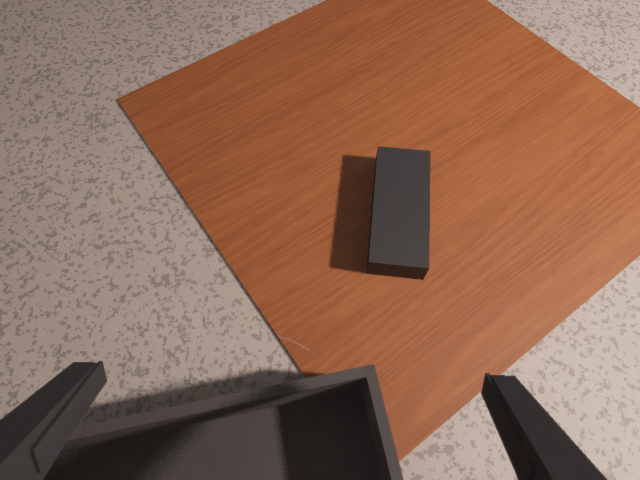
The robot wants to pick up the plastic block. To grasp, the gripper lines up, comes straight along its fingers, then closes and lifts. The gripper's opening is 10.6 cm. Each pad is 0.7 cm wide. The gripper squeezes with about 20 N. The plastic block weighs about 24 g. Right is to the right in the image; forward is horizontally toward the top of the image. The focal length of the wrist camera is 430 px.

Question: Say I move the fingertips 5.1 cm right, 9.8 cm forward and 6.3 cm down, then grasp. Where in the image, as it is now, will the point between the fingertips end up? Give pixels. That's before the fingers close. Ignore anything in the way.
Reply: [406, 200]

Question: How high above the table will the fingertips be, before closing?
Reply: 0.9 cm

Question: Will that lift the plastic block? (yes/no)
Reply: yes

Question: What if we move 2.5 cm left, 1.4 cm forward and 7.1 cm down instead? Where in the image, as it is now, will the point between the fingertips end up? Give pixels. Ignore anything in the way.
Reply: [248, 372]

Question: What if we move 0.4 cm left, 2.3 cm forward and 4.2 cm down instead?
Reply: [290, 334]

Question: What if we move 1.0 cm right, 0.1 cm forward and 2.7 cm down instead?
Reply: [328, 388]
